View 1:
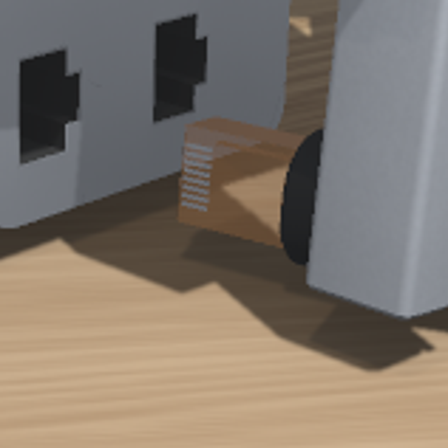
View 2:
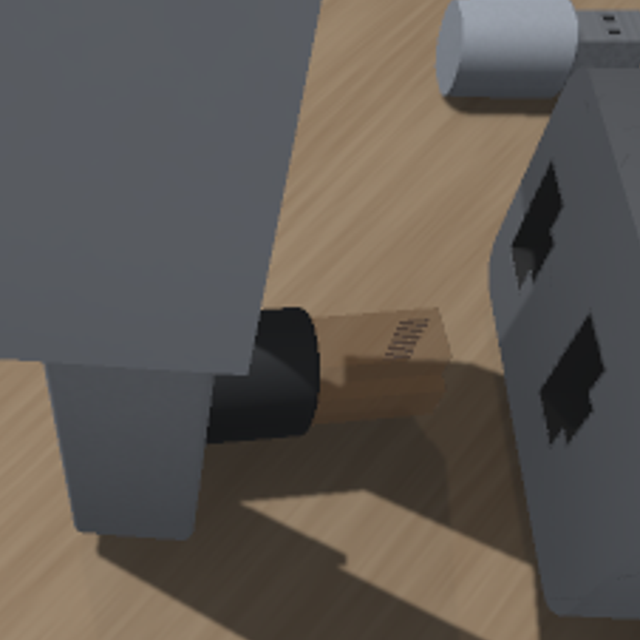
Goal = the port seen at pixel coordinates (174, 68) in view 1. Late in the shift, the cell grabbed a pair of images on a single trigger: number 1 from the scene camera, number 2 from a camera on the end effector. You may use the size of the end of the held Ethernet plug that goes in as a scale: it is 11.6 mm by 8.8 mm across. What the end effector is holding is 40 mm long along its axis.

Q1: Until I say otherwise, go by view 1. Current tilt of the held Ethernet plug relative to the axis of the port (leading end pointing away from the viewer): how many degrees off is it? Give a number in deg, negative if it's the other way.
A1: -8
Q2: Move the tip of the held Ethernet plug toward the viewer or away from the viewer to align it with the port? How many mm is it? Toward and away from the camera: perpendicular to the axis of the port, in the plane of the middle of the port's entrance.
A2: 5.0 mm away
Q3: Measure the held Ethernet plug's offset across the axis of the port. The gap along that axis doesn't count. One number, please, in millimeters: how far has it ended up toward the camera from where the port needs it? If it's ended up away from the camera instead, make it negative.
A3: +5.0 mm
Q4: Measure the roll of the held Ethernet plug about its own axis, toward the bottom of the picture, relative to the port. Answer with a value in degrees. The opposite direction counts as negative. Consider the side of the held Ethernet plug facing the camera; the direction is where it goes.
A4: -6
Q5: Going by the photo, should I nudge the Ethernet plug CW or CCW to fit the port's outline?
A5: Nudge it 6° CCW.
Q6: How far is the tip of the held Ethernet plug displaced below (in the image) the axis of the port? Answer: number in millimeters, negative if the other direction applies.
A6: 10.7
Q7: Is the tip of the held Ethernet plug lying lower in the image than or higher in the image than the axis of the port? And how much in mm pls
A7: 10.7 mm lower
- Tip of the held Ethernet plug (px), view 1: (195, 168)
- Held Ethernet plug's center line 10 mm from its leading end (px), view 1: (269, 186)
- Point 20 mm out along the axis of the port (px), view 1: (304, 105)
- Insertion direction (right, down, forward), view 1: [-0.76, -0.27, 0.59]
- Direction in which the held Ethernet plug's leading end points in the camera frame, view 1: [-0.85, -0.23, 0.47]
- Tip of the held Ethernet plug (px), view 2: (429, 362)
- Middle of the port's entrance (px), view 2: (569, 382)
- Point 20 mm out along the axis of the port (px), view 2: (376, 374)
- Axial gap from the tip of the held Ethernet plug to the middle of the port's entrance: 11.2 mm
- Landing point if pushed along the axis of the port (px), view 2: (526, 365)
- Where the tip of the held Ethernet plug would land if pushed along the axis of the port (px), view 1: (123, 145)
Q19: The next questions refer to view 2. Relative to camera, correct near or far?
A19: Near
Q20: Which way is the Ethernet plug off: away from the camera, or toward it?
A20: away
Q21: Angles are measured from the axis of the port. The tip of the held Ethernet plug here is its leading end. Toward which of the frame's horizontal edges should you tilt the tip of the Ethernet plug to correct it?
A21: Toward the bottom edge
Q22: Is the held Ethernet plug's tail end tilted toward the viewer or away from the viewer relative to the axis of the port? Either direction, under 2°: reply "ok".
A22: Toward
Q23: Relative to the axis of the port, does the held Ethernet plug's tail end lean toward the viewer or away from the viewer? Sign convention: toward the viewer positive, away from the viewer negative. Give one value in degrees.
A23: 6
